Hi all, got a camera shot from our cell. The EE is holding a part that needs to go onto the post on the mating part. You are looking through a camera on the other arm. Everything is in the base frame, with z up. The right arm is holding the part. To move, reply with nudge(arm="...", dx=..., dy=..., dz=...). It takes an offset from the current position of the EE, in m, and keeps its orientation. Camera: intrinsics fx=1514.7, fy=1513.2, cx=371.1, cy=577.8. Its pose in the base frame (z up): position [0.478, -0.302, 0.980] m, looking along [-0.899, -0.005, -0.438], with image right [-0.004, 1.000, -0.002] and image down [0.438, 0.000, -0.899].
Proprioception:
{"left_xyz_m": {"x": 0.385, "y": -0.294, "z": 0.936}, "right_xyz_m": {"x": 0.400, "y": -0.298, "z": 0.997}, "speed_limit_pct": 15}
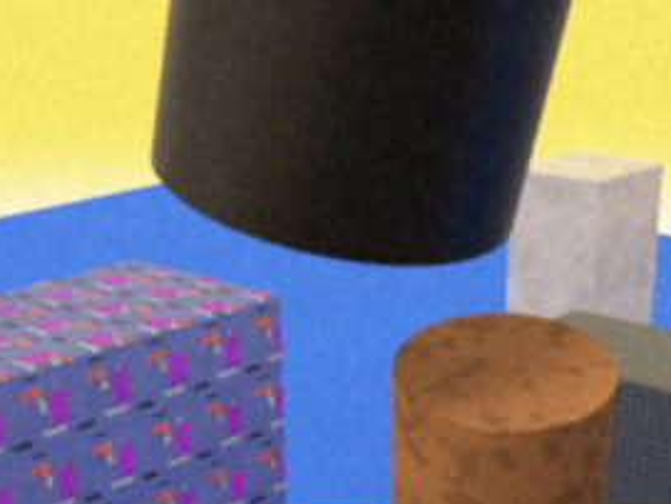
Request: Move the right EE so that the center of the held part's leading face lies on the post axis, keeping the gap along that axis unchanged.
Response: nudge(arm="right", dx=0.000, dy=0.010, dz=0.000)

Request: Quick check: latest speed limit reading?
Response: 15%

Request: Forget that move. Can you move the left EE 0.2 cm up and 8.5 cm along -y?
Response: nudge(arm="left", dx=0.000, dy=-0.085, dz=0.002)
